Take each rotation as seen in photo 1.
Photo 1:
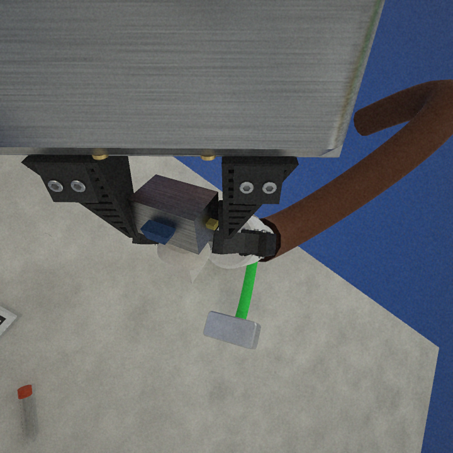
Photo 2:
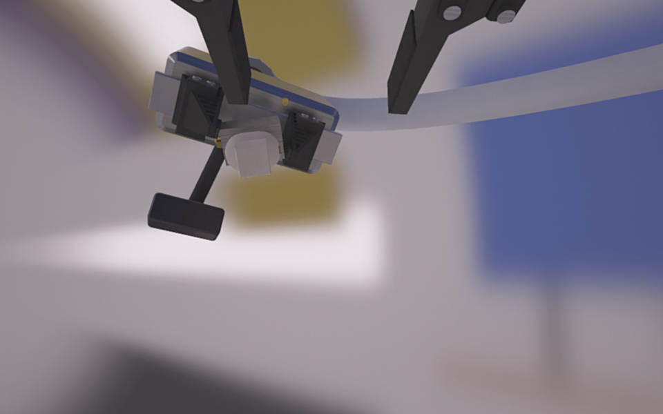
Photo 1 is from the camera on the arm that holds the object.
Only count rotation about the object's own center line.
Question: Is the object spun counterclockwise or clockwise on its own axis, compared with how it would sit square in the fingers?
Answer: clockwise
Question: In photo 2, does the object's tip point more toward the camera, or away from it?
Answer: toward
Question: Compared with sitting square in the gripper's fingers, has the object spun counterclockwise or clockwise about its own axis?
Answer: clockwise
